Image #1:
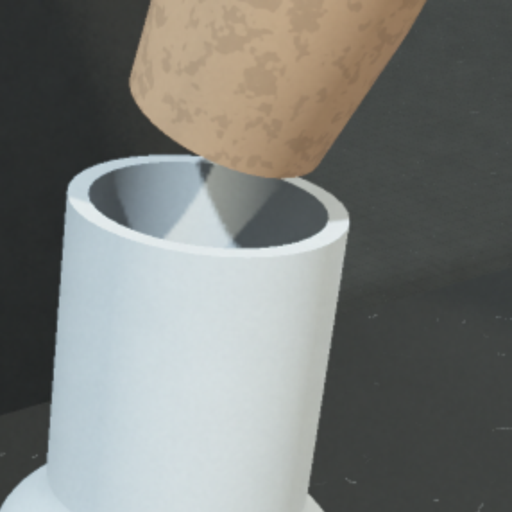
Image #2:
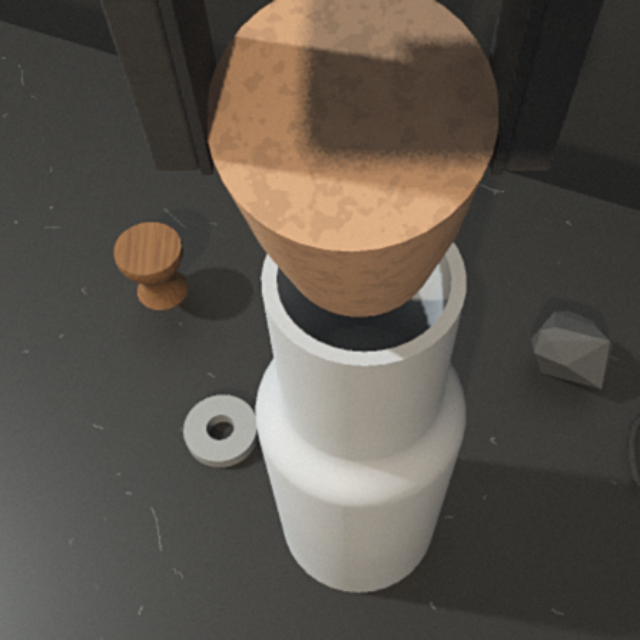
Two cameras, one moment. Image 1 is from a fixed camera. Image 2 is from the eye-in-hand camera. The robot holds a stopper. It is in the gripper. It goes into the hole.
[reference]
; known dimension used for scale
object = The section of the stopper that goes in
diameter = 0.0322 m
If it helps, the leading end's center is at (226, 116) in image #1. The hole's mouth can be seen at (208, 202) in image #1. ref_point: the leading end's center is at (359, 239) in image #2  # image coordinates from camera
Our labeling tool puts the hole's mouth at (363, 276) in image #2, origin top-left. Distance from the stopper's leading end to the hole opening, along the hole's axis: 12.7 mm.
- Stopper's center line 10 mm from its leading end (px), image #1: (256, 50)
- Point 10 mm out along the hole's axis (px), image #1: (216, 131)
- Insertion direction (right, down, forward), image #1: [-0.10, 0.88, 0.46]
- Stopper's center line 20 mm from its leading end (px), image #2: (356, 190)
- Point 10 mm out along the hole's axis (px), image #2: (364, 242)
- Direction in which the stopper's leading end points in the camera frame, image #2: [0.03, 0.16, 0.99]
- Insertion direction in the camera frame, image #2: [0.00, 0.47, 0.88]
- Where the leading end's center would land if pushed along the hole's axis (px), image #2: (359, 283)
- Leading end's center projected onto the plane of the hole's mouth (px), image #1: (215, 207)
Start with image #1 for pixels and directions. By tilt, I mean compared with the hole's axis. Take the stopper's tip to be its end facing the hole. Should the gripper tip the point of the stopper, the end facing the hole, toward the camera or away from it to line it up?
Toward the camera
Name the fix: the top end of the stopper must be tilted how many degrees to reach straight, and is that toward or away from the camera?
9 degrees away from the camera
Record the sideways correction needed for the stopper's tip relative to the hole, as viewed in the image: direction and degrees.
Right, 17°
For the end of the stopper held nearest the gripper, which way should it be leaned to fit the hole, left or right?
left
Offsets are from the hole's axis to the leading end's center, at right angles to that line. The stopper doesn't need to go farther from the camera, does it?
Yes, it does.
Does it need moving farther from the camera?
Yes.
